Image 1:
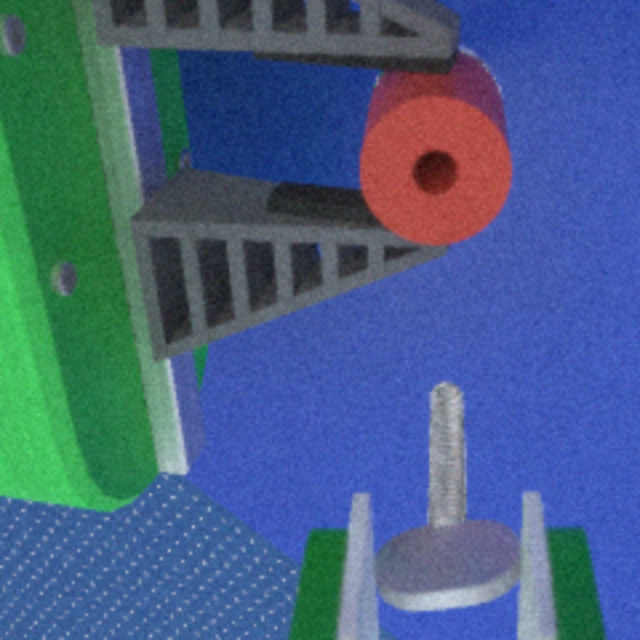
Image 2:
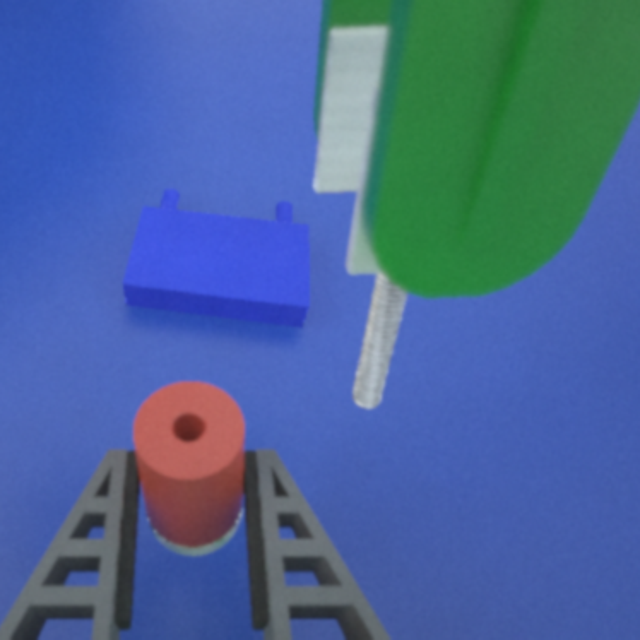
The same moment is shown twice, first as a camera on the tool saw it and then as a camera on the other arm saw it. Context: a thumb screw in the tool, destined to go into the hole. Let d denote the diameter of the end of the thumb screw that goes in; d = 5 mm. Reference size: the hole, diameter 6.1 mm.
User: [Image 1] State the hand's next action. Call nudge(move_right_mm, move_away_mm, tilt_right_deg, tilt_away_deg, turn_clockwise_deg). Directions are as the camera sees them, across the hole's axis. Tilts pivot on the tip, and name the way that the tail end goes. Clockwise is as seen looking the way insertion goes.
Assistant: nudge(-1.7, -32.3, 0, 0, 0)
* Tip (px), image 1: [446, 395]
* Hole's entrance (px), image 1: [435, 173]
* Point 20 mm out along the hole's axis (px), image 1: [434, 234]
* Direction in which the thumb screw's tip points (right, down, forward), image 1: [-0.01, -0.59, 0.81]
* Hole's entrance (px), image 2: [188, 426]
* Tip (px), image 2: [365, 398]
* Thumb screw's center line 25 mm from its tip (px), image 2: [389, 294]
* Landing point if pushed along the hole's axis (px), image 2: [362, 412]
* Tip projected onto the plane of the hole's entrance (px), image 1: [446, 380]
